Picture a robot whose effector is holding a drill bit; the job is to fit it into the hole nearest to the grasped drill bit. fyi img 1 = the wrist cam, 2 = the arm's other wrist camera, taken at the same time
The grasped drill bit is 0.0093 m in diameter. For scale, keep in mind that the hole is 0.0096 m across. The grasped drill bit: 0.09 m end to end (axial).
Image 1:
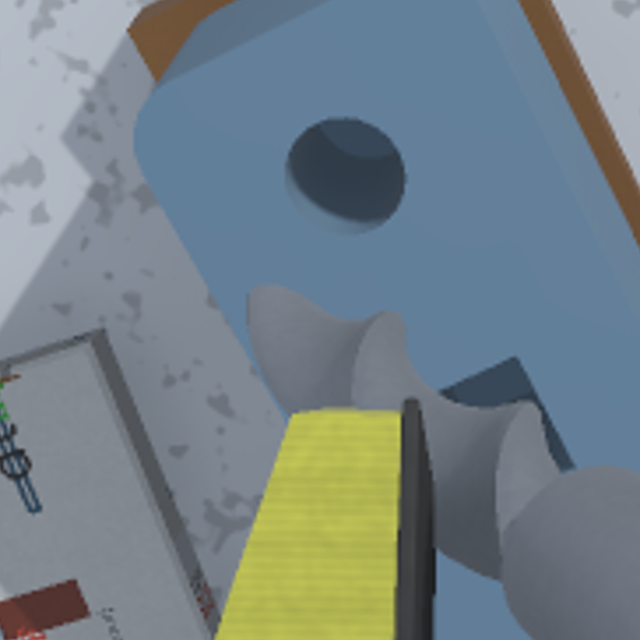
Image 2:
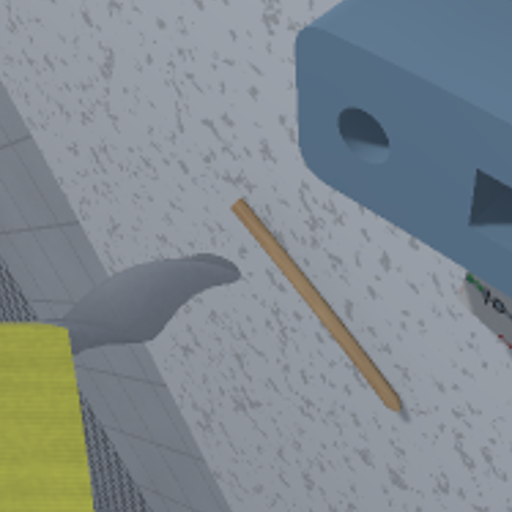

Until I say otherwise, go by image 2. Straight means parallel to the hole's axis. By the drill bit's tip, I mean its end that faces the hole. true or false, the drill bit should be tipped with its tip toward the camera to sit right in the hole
true

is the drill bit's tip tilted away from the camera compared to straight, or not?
yes

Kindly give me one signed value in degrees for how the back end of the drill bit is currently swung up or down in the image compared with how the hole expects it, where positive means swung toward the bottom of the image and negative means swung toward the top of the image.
-9°

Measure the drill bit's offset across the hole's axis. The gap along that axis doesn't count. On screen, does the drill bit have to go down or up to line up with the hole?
Up

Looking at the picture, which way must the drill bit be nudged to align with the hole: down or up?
Up
